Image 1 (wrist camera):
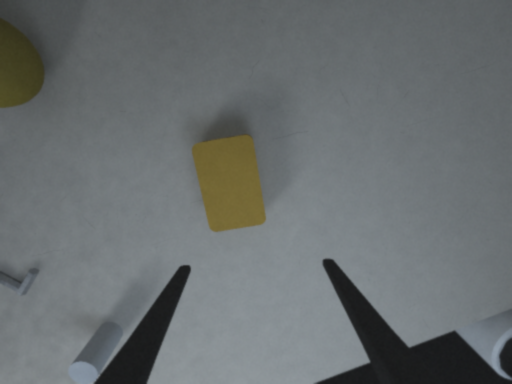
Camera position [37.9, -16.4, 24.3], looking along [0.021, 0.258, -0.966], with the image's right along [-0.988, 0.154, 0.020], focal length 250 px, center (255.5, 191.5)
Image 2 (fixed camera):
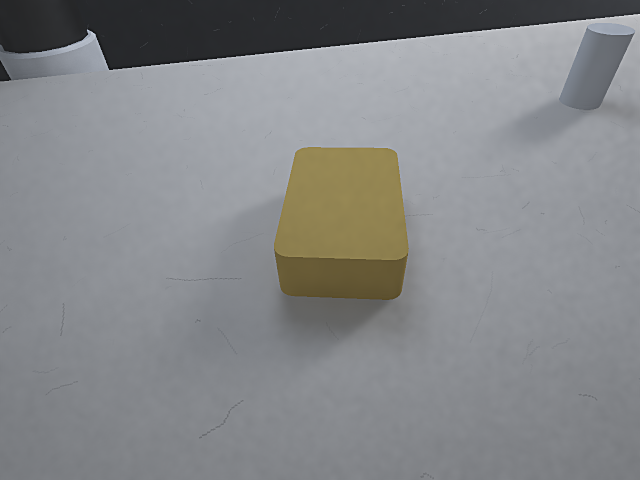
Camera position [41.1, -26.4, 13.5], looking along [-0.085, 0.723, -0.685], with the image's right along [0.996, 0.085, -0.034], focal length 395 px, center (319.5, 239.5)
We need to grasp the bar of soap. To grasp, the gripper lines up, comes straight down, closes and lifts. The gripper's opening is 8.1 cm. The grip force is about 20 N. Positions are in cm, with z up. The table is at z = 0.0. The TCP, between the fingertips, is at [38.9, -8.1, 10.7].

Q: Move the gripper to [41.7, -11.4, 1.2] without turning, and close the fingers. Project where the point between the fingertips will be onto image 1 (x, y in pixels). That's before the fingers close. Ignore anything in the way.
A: [220, 185]

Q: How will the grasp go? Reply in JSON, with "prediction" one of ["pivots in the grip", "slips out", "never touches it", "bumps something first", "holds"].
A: {"prediction": "holds"}
